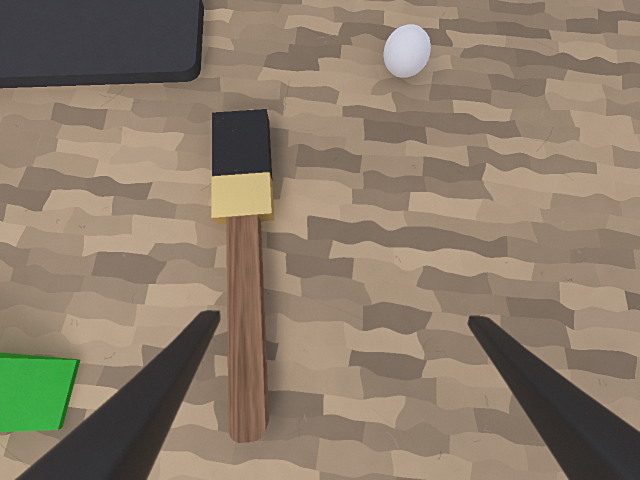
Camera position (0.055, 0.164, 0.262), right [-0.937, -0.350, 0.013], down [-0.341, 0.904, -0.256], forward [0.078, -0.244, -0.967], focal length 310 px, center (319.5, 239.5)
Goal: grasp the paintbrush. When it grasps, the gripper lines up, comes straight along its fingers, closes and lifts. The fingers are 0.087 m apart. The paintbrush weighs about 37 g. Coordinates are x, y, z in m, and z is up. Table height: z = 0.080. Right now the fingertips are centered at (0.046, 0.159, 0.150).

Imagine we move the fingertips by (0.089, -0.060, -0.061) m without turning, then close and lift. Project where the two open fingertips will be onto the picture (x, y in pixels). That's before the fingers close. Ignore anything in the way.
(159, 170) and (302, 174)

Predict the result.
It's held firmly, and lifts cleanly.

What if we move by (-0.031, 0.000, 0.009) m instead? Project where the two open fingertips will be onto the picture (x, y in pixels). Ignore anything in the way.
(303, 350) and (579, 356)

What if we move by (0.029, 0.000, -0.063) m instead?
(206, 298) and (363, 302)

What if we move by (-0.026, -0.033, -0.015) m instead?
(322, 261) and (530, 266)

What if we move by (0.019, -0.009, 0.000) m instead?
(183, 272) and (423, 277)

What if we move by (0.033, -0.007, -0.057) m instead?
(202, 282) and (362, 286)

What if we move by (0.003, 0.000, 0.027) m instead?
(181, 309) and (506, 316)

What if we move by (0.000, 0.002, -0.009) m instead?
(225, 320) and (455, 325)

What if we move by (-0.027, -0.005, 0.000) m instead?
(298, 328) and (547, 333)
